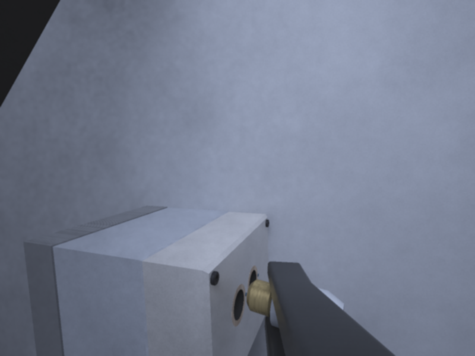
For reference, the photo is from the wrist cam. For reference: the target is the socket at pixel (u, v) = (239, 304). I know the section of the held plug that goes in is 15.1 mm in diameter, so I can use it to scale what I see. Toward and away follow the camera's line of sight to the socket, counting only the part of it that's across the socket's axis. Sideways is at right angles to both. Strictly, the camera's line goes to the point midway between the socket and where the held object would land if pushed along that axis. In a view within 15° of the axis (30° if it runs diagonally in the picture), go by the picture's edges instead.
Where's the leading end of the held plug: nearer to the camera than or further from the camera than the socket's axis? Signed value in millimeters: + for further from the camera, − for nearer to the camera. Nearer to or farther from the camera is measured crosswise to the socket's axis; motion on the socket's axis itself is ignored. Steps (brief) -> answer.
Leading end at (250, 293), socket at (239, 304)
Gap along the axis ≈ 7.7 mm
Pushed straight in, it lands at (236, 291)
Its miss has a component of 4.8 px nearer to the camera
Scale that way ≈ 0.63 px/mm
Offset = 4.8 / 0.63 = 7.6 mm
=> -7.6

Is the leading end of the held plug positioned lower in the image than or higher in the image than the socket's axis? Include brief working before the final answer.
Leading end at (250, 293), socket at (239, 304)
Gap along the axis ≈ 7.7 mm
Pushed straight in, it lands at (236, 291)
Its miss has a component of 12.8 px toward the top of the picture
Scale that way ≈ 2.1 px/mm
Offset = 12.8 / 2.1 = 6.1 mm
=> higher

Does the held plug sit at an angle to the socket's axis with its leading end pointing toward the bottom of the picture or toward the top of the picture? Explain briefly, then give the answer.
Leading end at (250, 293)
10 mm back along its center line: (269, 299)
If it were straight, that would be at (269, 297)
The difference has a component of 2.1 px toward the bottom of the picture
At about 2.24 px/mm, that's 2.1 / 2.24 = 0.9 mm
Its tail end leans asin(0.9 / 10) = 5° that way, so its leading end points toward the top of the picture
=> up
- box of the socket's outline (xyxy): [233, 289, 243, 320]
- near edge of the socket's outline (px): (234, 304)
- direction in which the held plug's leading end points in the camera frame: [-0.90, -0.07, 0.44]
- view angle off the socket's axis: 71°
